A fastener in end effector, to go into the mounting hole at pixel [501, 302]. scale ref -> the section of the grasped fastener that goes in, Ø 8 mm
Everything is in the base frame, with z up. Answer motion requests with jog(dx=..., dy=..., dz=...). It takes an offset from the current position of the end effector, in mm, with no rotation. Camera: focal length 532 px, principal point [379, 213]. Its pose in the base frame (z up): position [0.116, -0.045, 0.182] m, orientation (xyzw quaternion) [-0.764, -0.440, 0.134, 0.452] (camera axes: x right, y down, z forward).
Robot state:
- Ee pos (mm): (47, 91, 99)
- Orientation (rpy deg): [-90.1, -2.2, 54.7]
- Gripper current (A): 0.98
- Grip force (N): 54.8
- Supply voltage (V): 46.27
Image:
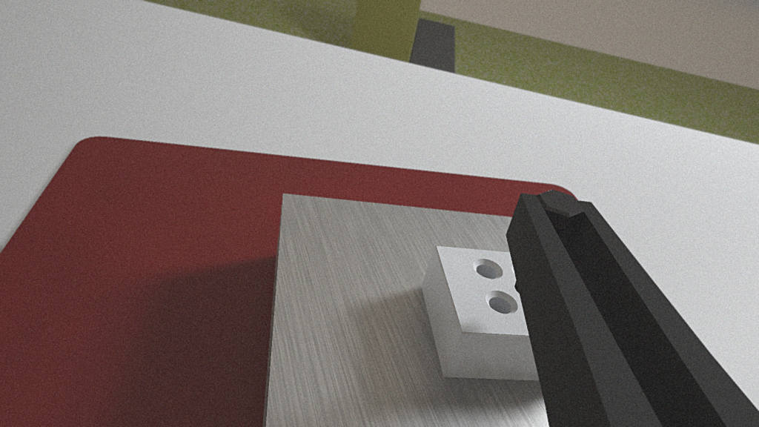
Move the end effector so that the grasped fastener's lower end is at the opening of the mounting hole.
jog(dx=-6, dy=1, dz=-12)
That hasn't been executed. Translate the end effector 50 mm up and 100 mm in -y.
jog(dx=0, dy=-100, dz=50)
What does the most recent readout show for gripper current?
0.98 A
